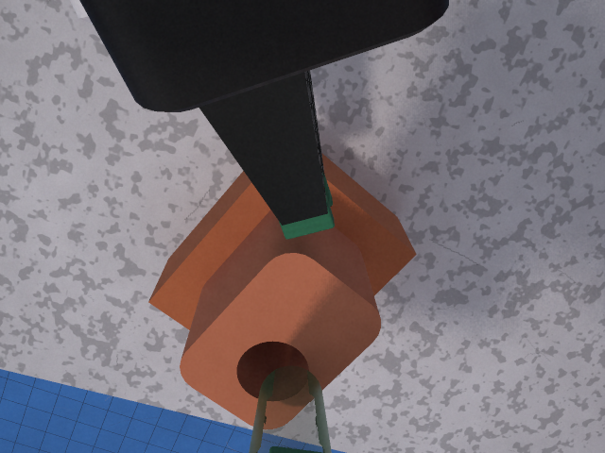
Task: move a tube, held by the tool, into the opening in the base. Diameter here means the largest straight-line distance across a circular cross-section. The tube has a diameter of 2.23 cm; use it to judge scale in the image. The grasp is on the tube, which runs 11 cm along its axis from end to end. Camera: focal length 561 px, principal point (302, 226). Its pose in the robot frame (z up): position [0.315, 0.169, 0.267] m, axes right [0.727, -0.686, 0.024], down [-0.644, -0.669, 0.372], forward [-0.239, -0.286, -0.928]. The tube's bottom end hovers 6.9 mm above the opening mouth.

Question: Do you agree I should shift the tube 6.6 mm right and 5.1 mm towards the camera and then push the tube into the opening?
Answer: Not yet. That move goes the wrong way. Tilt the tube's tail end 19° away from the camera, pivoting on its tip. Move the tube 6.6 mm left and 5.1 mm towards the camera. Then push it straight in.
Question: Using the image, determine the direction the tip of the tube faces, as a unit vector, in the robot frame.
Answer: [-0.22, -0.25, -0.94]
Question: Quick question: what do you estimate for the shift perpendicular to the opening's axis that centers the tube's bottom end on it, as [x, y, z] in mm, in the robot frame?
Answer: [-1.1, 8.2, 0.0]
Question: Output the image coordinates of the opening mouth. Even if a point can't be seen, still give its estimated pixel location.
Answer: (272, 372)
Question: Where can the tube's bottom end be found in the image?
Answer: (291, 396)
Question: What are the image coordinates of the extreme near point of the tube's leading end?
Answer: (291, 368)
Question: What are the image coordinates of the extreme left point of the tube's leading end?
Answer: (262, 395)
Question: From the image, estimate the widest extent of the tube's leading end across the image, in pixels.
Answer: 57
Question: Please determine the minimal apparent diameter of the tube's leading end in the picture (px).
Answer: 55
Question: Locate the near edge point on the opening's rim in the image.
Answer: (273, 341)
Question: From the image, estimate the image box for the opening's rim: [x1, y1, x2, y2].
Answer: [236, 341, 308, 401]
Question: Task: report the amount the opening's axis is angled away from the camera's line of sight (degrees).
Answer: 36
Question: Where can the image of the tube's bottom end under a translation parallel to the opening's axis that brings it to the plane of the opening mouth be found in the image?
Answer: (290, 383)
